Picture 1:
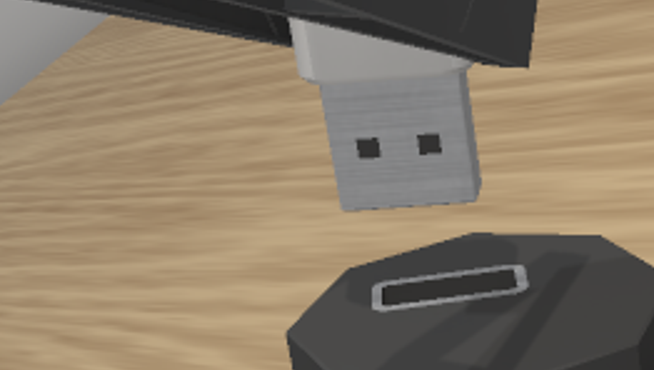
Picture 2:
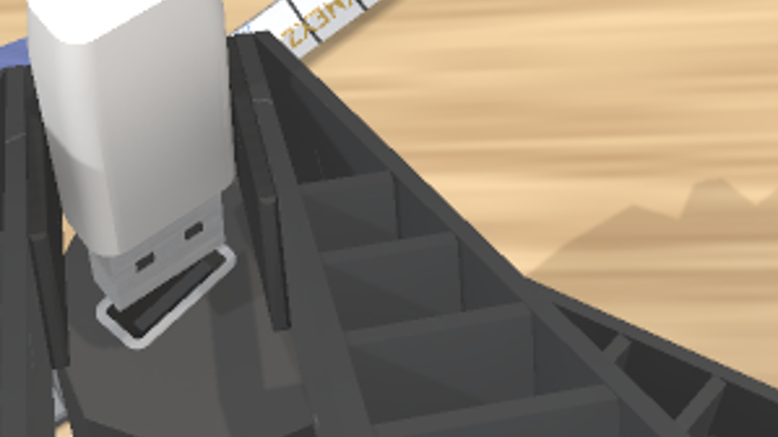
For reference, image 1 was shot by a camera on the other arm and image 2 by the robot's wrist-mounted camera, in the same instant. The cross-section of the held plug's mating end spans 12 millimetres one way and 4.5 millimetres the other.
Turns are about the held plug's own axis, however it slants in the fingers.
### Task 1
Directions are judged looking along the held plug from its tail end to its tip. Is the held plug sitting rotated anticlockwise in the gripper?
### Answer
Yes

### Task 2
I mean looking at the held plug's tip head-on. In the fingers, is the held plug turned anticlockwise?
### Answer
No
